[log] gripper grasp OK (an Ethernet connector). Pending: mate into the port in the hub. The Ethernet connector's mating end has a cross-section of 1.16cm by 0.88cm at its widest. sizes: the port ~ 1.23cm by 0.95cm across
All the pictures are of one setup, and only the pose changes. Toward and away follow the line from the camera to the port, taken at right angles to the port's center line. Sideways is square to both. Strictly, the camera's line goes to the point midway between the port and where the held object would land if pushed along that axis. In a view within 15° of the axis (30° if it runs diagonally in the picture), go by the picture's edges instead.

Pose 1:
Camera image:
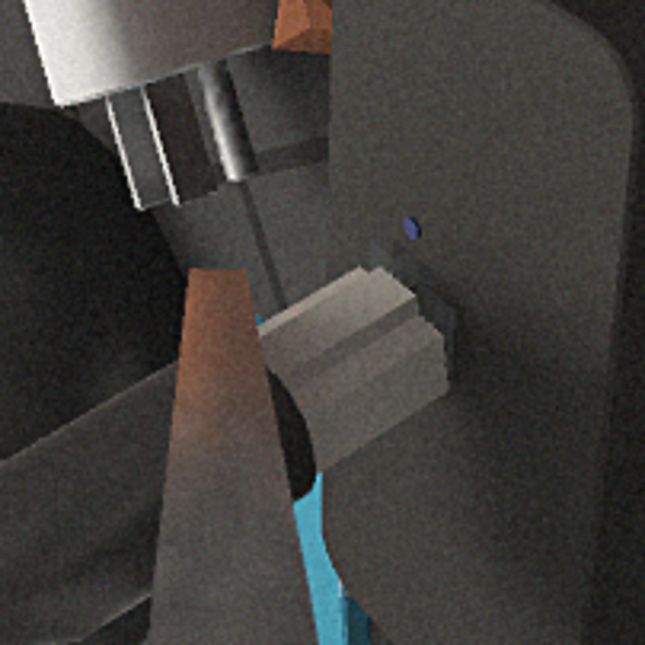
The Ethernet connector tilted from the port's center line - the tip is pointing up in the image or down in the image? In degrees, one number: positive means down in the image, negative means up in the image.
-7.6
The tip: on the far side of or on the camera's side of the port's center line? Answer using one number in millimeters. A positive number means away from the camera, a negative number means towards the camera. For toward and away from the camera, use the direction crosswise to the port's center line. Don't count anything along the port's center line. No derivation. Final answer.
-2

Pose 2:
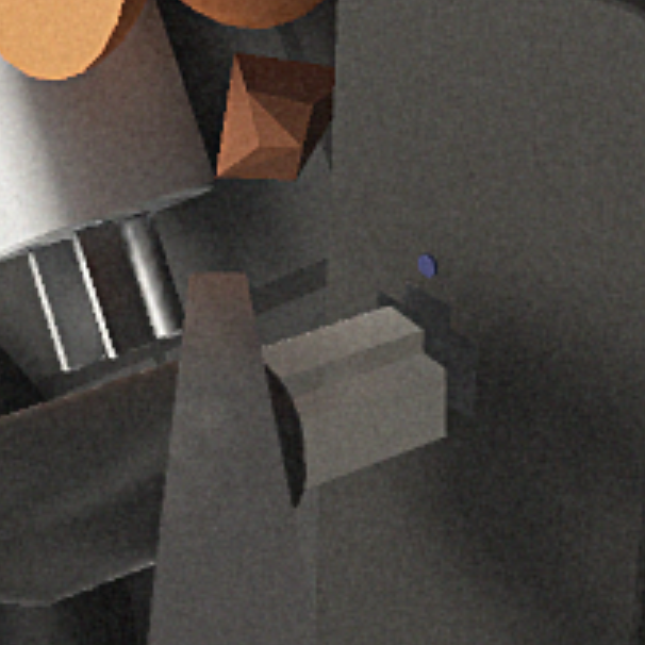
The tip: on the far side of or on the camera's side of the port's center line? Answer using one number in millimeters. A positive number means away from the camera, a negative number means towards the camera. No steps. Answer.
+1

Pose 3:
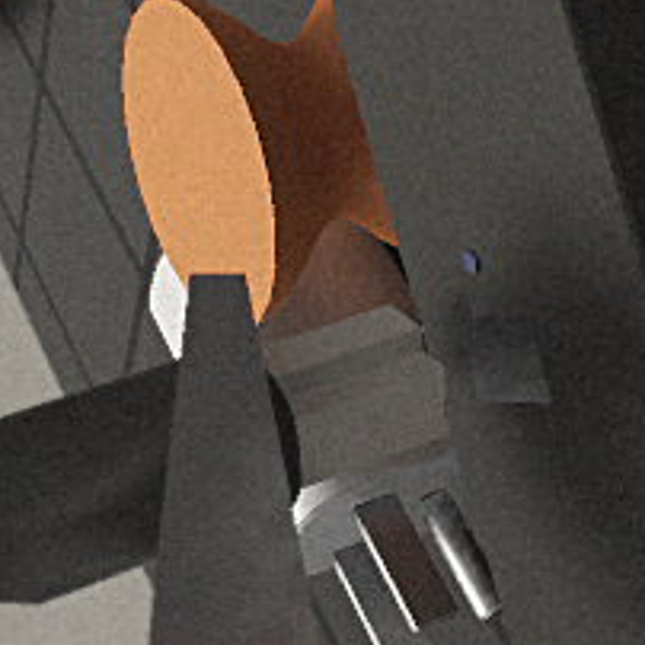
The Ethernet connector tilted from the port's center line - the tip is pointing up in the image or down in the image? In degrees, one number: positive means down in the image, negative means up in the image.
-0.3
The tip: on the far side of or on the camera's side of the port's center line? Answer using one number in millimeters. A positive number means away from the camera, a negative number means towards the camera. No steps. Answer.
+6

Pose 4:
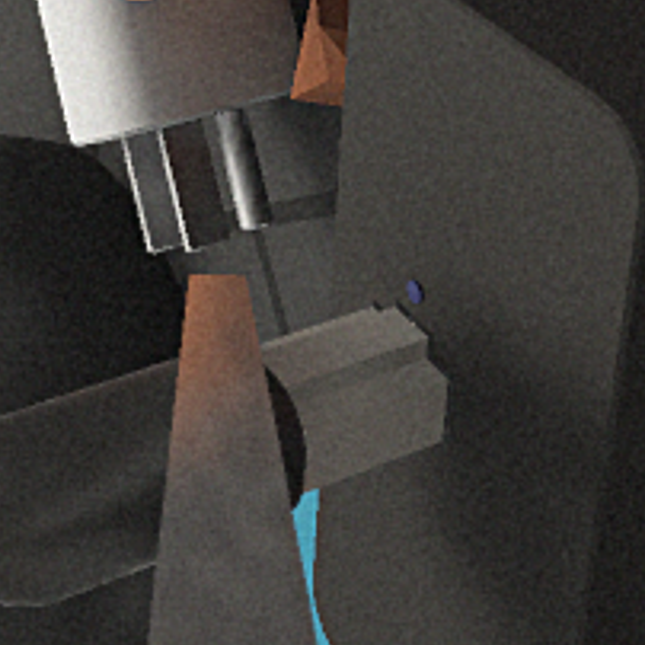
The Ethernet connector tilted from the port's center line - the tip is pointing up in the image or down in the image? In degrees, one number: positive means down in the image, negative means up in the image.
0.0
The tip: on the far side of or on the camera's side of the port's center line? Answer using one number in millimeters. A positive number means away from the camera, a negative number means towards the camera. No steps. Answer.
0
